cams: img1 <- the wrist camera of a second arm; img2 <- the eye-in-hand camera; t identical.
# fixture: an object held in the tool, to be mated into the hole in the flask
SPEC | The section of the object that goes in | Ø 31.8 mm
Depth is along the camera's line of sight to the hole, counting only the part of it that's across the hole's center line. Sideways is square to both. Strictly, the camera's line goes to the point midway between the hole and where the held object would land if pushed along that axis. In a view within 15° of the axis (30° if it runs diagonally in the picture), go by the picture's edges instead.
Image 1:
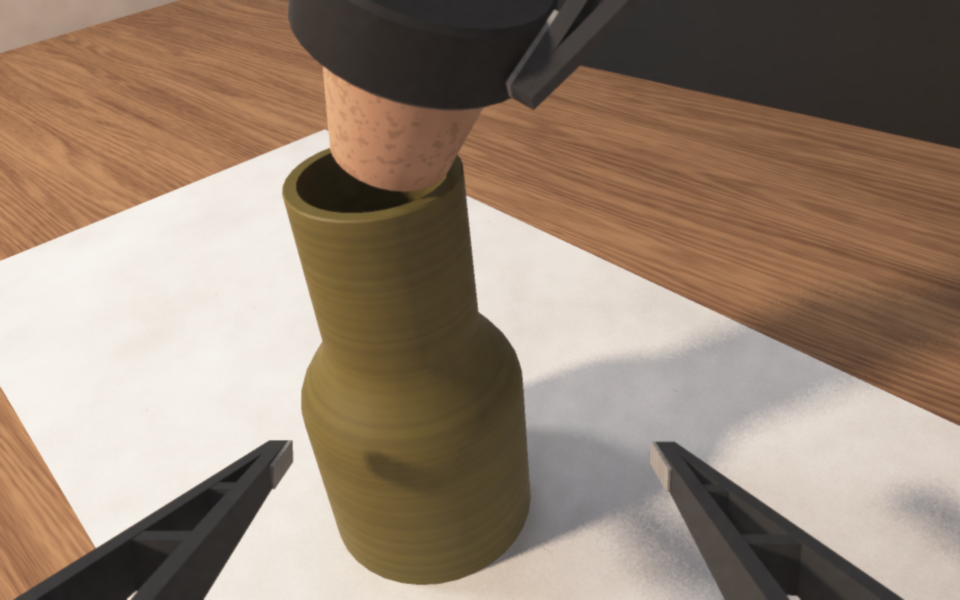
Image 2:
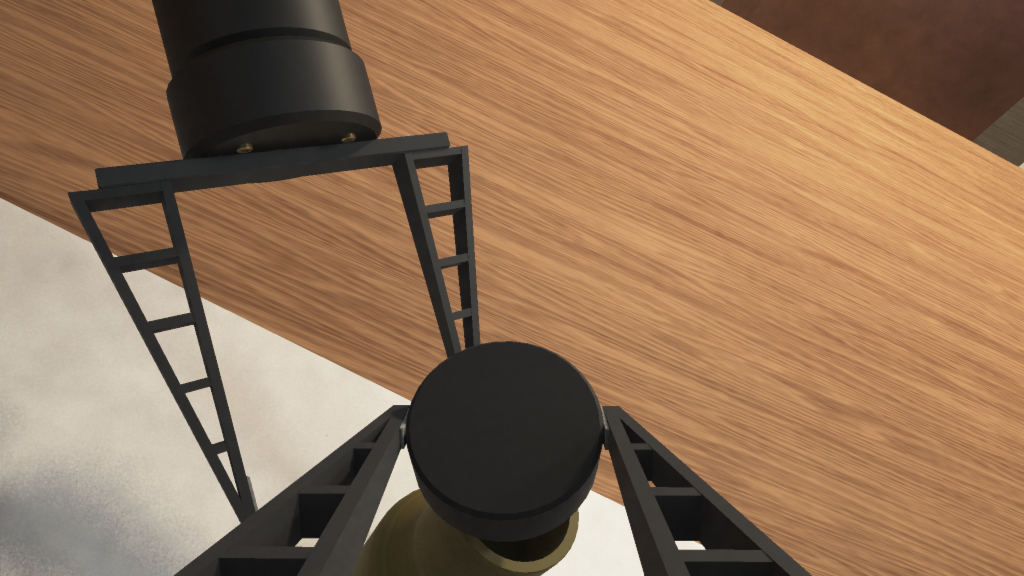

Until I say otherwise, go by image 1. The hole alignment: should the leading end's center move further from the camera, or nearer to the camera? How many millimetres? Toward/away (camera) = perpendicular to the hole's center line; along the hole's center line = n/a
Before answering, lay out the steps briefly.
Image 1: leading end at [390, 150], hole at [372, 173]
Image 2: leading end at [507, 491], hole at [517, 501]
Let g be the gap along the axis, d the offset away from image 1's camera, and s the offset to the right in image 1
s ≈ 4.6 mm
In image 1 it looks 4.1 mm out along the axis: 0.9 g + 0.44 d - 0.01 s = 4.1
In image 2 it looks -3.8 mm across the axis (down is positive): 0.99 d - 0.11 s = -3.8
Solving: g = 6.2 mm, d = -3.3 mm
Answer: 3.3 mm further
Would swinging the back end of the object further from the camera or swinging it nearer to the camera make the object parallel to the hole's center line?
Further
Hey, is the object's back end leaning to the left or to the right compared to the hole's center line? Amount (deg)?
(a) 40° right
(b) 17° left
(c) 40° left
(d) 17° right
d
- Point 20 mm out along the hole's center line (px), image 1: [355, 81]
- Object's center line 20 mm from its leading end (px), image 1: [409, 64]
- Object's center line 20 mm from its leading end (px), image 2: [506, 459]
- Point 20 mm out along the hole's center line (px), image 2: [547, 473]
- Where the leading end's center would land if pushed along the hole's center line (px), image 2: [499, 500]
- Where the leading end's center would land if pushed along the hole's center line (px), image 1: [395, 177]
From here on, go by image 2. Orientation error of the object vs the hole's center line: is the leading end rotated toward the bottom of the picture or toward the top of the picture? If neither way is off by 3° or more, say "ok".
Down
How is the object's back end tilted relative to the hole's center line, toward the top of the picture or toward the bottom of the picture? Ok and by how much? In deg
16° up
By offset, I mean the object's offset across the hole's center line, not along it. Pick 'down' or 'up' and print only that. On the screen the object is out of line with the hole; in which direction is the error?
up
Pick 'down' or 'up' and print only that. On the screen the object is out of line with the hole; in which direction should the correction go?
down
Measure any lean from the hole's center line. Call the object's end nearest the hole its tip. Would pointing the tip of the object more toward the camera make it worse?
No
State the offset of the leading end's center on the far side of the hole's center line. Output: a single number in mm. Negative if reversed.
-4.1
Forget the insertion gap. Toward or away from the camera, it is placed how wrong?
Too much toward the camera
